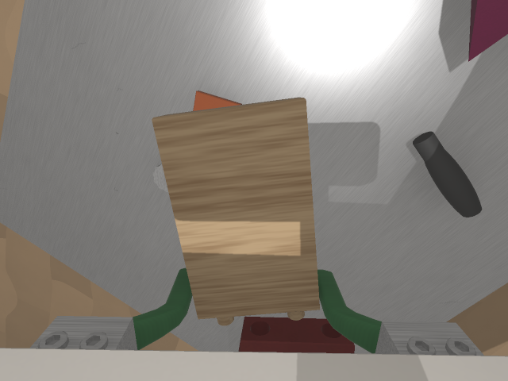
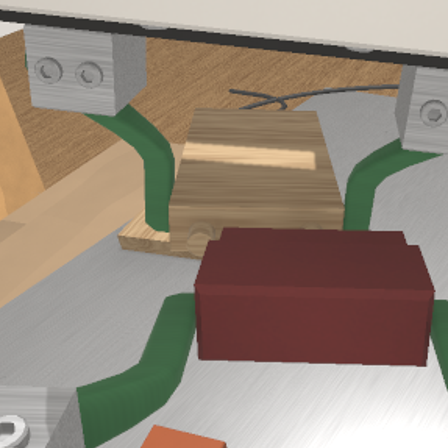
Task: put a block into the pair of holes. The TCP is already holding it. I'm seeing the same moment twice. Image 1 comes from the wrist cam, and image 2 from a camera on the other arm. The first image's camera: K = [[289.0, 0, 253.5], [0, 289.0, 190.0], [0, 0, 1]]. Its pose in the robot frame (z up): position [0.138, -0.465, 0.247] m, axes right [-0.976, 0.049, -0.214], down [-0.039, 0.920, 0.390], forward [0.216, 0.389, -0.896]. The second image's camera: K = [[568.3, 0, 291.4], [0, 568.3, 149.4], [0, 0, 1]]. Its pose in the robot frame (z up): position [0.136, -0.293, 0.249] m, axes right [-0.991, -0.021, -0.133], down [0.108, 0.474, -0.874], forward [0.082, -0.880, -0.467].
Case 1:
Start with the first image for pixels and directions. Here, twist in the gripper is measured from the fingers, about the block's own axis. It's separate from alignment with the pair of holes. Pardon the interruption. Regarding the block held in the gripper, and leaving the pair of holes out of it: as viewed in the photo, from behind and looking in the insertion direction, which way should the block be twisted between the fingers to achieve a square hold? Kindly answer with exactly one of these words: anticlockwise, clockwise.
anticlockwise
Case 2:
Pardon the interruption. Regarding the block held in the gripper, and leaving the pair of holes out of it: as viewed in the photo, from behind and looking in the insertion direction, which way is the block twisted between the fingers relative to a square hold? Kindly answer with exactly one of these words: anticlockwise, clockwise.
clockwise
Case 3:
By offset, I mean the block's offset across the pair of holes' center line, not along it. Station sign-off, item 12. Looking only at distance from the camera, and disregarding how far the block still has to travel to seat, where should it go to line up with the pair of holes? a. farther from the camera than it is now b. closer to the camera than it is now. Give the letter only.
b
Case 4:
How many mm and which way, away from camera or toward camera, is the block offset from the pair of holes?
0.7 mm away from the camera.
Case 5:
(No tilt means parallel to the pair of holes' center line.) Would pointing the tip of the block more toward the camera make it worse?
No
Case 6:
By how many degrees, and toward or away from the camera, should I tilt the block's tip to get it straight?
4 degrees, toward the camera.
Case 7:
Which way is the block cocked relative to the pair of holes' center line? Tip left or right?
right
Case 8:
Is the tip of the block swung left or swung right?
It's swung right.
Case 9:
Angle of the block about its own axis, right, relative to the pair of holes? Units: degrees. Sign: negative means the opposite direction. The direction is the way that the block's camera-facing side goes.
2
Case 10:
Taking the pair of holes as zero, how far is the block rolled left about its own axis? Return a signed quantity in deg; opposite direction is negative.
-2
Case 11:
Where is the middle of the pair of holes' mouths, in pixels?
(295, 329)
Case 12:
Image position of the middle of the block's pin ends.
(260, 318)
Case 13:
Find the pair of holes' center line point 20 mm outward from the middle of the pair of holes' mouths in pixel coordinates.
(295, 275)
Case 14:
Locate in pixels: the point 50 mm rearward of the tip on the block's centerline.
(239, 175)
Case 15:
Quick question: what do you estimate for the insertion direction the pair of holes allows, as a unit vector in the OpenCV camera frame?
[0.03, 0.97, 0.25]
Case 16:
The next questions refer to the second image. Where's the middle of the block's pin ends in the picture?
(256, 247)
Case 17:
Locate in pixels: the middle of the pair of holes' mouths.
(312, 254)
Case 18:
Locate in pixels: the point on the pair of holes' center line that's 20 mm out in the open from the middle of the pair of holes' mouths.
(311, 210)
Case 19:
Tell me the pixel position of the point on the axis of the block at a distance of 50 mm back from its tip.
(256, 149)
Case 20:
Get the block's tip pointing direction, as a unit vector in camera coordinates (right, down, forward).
[0.06, 0.41, -0.91]
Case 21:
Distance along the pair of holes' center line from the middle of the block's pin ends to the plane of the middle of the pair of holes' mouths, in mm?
3.5 mm
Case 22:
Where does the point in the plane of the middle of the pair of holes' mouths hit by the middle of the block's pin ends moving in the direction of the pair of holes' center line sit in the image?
(255, 256)
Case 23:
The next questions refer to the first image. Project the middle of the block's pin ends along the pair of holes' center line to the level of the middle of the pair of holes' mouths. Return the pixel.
(261, 326)
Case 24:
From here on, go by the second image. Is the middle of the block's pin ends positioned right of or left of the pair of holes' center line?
left
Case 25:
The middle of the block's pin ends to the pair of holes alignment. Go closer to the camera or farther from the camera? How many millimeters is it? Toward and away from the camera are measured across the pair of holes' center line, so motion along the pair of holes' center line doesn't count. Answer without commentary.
closer, 1.3 mm
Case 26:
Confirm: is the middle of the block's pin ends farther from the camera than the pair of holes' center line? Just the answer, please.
yes
